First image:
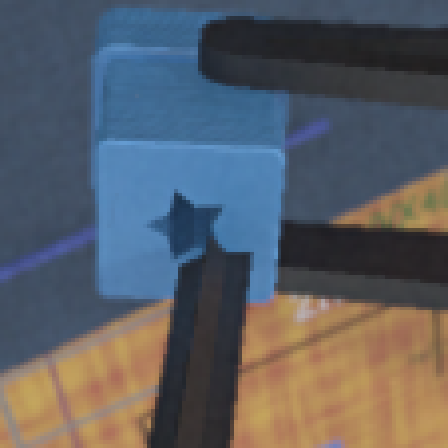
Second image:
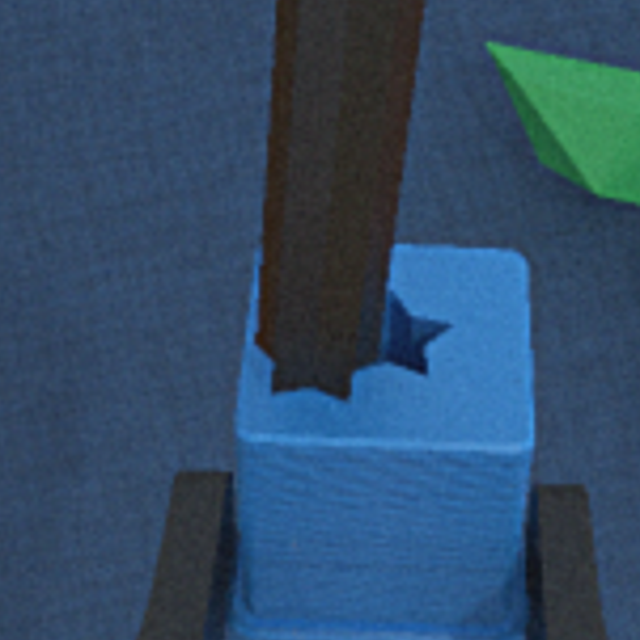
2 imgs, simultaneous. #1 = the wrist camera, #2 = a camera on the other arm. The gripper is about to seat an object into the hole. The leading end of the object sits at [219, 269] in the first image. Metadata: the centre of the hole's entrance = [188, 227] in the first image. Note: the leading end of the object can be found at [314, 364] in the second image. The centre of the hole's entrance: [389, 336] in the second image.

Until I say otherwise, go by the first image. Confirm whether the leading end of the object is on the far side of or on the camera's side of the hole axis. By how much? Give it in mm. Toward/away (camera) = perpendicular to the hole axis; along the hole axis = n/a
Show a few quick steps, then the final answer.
The first image: tip at [219, 269], hole at [188, 227]
The second image: tip at [314, 364], hole at [389, 336]
Let g be the gap along the axis, d the offset away from the first image's camera, and s the offset to the right in the first image
s ≈ 3.7 mm
In the first image it looks 4.9 mm out along the axis: 0.51 g + 0.86 d - 0.02 s = 4.9
In the second image it looks -2.3 mm out along the axis: 0.72 g - 0.03 d - 0.7 s = -2.3
Solving: g = 0.6 mm, d = 5.4 mm
Final answer: 5.4 mm to the far side
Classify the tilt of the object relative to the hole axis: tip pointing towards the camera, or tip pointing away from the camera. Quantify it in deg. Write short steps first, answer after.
Tip at [219, 269]
30 mm back along its center line: [199, 404]
If it were straight, that would be at [221, 421]
The difference has a component of 16.6 px towards the camera
At about 7.45 px/mm, that's 16.6 / 7.45 = 2.2 mm
Its tail end leans asin(2.2 / 30) = 4° that way, so its tip points away from the camera
Final answer: 4 degrees away
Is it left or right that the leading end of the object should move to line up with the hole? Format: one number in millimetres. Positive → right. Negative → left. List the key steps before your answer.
Tip at [219, 269], hole at [188, 227]
Gap along the axis ≈ 0.6 mm
Pushed straight in, it lands at [219, 266]
Its miss has a component of 31.0 px right
Scale that way ≈ 8.37 px/mm
Offset = 31.0 / 8.37 = 3.7 mm
Final answer: -3.7
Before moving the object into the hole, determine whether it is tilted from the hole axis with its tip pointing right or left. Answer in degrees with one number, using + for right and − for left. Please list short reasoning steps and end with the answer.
Tip at [219, 269]
30 mm back along its center line: [199, 404]
If it were straight, that would be at [221, 421]
The difference has a component of 21.2 px left
At about 9.49 px/mm, that's 21.2 / 9.49 = 2.2 mm
Its tail end leans asin(2.2 / 30) = 4° that way, so its tip points right
Final answer: 4
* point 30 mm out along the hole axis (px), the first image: [185, 377]
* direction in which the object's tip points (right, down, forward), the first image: [0.04, -0.63, 0.78]
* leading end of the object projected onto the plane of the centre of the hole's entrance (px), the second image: [314, 370]
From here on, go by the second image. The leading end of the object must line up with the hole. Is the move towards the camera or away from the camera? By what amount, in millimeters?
3.7 mm away
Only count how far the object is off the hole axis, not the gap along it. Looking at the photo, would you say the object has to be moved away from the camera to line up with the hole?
Yes
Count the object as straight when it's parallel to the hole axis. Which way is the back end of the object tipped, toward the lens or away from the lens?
Away from the lens
